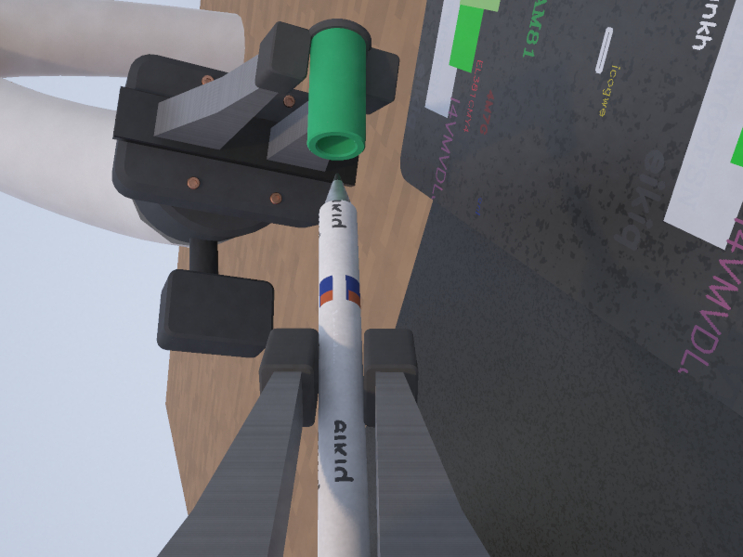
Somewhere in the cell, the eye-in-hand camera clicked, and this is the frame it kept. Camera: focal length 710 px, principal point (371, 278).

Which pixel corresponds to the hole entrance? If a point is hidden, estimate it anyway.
(336, 146)

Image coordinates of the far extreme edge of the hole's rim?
(336, 156)

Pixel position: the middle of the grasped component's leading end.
(337, 174)

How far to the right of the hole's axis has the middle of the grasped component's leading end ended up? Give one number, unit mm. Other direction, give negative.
0.4

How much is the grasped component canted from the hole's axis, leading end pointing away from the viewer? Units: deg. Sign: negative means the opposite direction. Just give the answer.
17

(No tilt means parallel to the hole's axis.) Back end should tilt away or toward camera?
away

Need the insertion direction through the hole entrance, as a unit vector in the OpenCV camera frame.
[0.00, -0.94, 0.34]

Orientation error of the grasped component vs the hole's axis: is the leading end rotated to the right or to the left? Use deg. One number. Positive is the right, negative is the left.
-1

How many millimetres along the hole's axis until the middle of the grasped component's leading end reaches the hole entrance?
6.1 mm

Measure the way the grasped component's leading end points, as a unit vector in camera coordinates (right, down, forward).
[-0.04, -0.80, 0.60]

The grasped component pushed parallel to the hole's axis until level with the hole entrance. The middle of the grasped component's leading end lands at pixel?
(337, 153)

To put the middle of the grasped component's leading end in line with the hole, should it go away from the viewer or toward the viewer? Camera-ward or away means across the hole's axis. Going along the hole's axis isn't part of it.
toward

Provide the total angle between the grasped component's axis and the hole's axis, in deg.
17 deg
